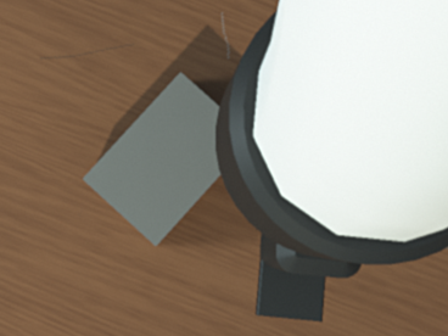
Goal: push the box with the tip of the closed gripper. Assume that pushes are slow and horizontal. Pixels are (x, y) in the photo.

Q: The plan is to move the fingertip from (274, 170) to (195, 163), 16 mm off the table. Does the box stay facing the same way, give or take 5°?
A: No
